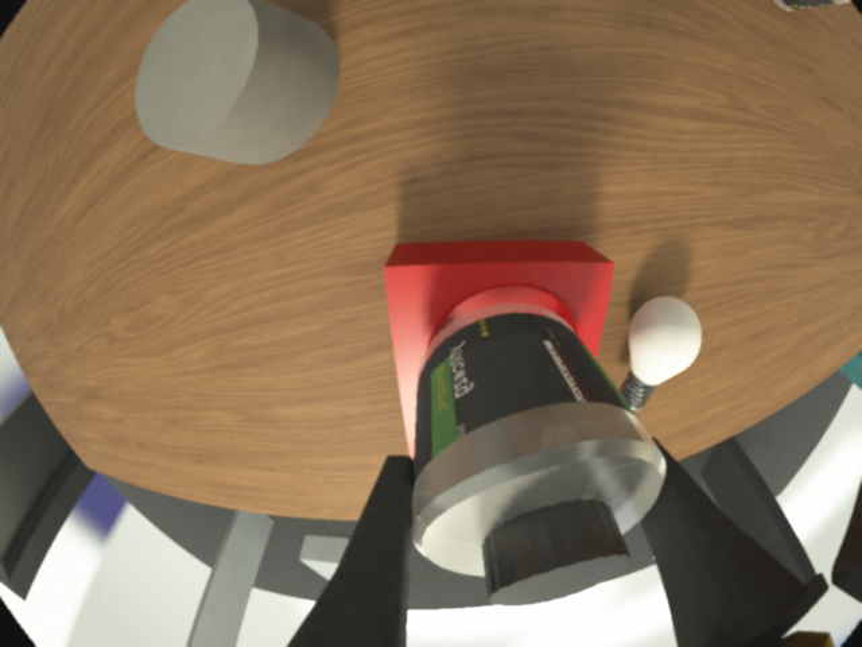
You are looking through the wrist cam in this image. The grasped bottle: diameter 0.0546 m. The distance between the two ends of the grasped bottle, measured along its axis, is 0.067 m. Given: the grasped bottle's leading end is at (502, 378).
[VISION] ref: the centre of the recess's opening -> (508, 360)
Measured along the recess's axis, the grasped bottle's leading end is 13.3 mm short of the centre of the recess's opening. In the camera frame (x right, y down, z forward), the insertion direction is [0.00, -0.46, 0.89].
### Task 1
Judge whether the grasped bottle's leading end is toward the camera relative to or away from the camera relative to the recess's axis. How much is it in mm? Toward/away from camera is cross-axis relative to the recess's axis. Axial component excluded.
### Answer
4 mm toward

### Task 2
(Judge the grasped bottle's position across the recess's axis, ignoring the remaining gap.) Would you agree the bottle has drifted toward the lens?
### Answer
Yes

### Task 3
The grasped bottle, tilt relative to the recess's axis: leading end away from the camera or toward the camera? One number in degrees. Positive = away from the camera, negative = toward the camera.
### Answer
+1

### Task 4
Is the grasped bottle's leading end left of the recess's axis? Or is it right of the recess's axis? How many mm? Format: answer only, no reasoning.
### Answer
4 mm left

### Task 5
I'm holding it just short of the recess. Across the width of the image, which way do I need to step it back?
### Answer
To the right.
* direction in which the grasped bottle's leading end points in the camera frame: [-0.03, -0.44, 0.90]
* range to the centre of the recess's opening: 11.9 cm
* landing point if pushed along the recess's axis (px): (496, 355)
